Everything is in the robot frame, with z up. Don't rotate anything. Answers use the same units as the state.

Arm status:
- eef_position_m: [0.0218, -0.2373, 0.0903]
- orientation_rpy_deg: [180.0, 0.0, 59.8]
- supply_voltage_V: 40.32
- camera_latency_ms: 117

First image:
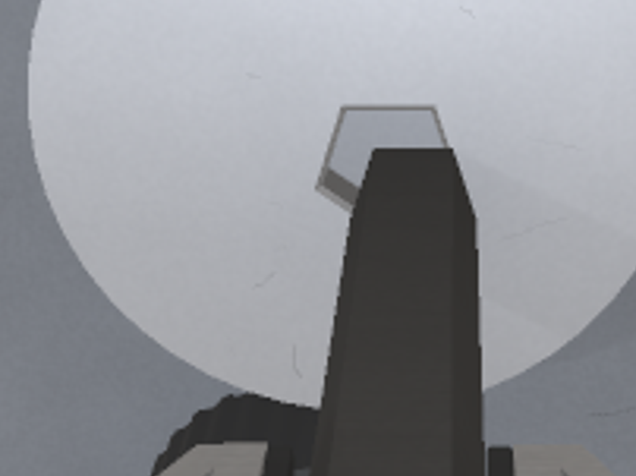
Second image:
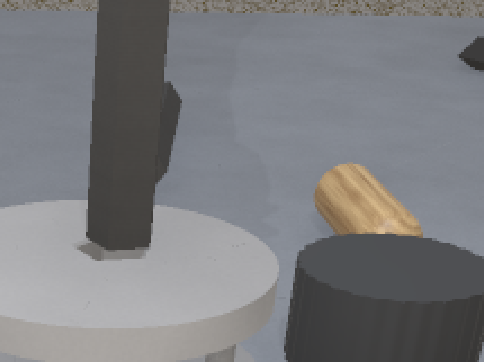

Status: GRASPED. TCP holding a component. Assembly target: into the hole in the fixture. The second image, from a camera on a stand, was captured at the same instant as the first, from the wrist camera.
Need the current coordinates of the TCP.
[0.0218, -0.2373, 0.0903]
